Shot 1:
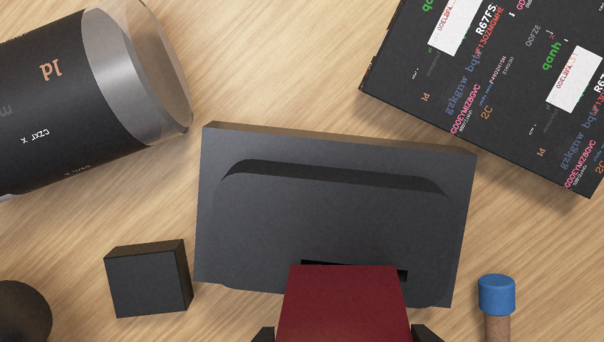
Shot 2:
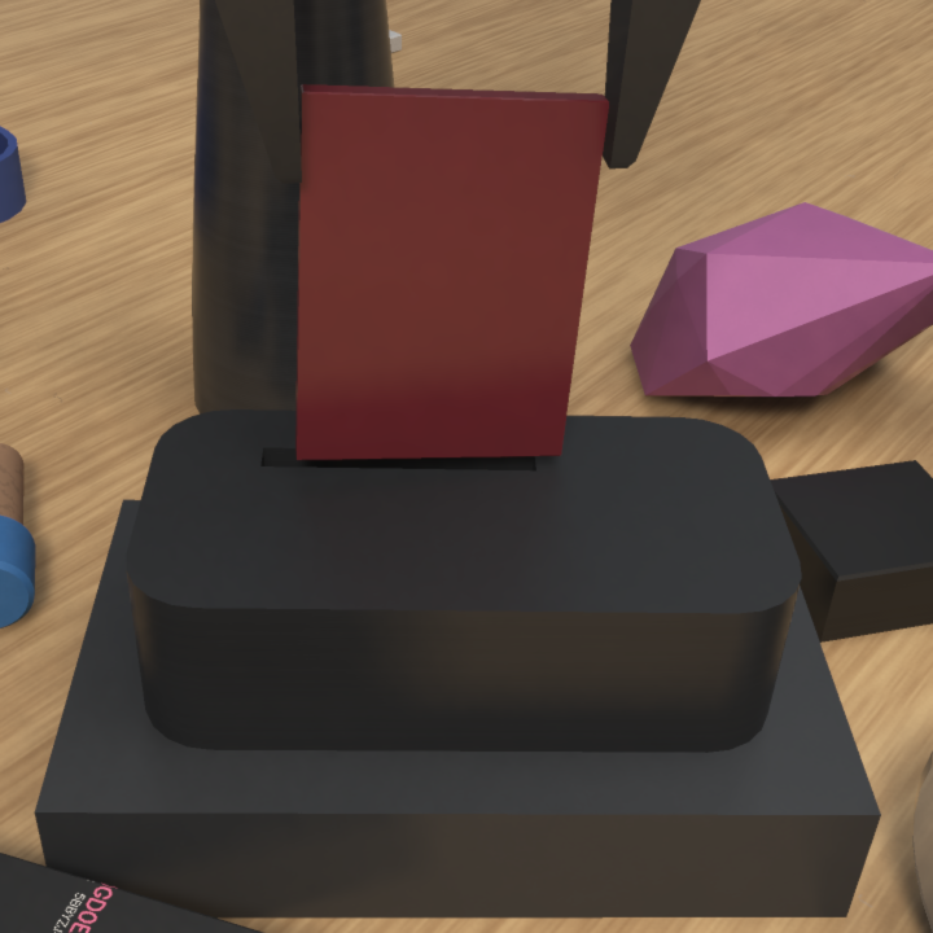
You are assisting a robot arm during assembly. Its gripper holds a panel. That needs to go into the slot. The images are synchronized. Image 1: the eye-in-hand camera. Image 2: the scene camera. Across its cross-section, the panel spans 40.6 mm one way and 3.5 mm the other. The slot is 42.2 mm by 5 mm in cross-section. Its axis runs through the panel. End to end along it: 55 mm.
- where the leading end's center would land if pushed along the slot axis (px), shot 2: (429, 464)

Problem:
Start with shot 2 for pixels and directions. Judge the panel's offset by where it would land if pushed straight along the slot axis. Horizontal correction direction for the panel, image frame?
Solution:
left
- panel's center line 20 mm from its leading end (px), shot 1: (343, 294)
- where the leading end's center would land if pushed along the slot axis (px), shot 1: (342, 266)
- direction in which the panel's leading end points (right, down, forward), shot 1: [0.07, -0.27, 0.96]
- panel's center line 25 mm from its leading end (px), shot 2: (440, 303)
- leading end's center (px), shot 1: (342, 268)
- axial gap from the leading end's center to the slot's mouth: 2.2 mm

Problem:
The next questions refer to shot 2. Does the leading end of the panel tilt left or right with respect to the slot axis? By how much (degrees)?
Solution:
2° left

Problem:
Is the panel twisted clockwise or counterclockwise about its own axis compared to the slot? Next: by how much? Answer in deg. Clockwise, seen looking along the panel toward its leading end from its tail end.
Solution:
7° counterclockwise

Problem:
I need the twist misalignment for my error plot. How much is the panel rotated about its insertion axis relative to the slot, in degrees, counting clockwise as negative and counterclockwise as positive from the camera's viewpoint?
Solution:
7°
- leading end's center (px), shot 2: (429, 452)

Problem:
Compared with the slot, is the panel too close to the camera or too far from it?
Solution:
Too close

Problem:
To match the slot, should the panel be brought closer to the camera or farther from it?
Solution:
Farther

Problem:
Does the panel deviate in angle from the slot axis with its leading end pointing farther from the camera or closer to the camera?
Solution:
closer

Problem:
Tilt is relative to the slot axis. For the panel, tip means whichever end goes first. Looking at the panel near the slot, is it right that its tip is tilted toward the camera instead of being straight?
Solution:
Yes
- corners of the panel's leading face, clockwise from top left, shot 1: (290, 264), (395, 265), (395, 273), (290, 272)
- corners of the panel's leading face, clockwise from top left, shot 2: (295, 448), (556, 444), (561, 456), (296, 460)
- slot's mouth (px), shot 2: (399, 459)
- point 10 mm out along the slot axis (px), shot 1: (355, 281)
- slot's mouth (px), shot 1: (353, 270)
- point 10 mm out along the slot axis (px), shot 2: (400, 405)
